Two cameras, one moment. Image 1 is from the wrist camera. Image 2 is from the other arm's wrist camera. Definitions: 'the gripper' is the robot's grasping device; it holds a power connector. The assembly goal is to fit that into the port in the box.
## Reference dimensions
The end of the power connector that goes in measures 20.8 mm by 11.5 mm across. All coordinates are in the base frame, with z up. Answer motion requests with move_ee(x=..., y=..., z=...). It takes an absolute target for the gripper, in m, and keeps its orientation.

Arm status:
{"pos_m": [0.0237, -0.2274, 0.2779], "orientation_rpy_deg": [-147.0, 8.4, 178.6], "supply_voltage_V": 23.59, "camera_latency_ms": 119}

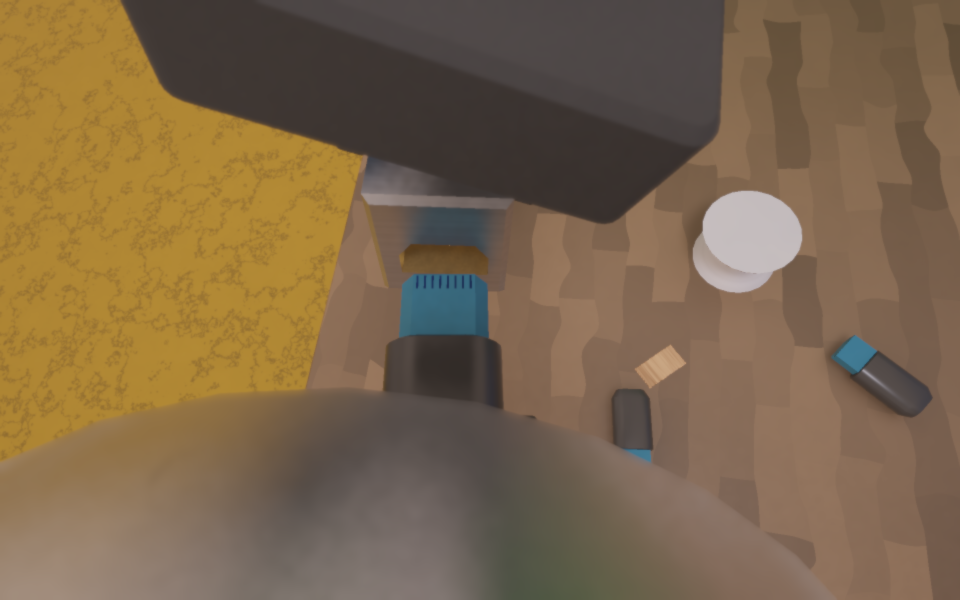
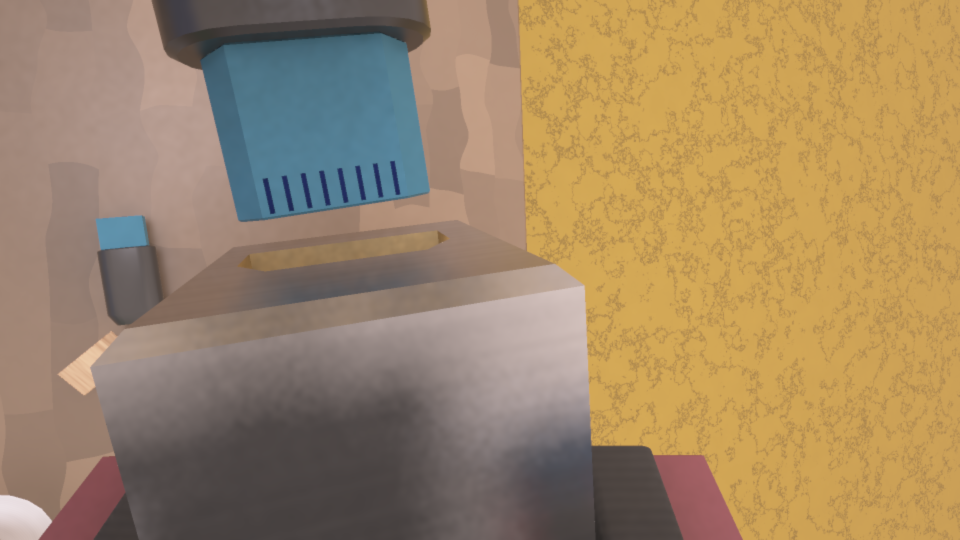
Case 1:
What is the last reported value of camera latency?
119 ms
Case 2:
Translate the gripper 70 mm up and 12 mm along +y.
move_ee(x=0.0237, y=-0.2154, z=0.3479)
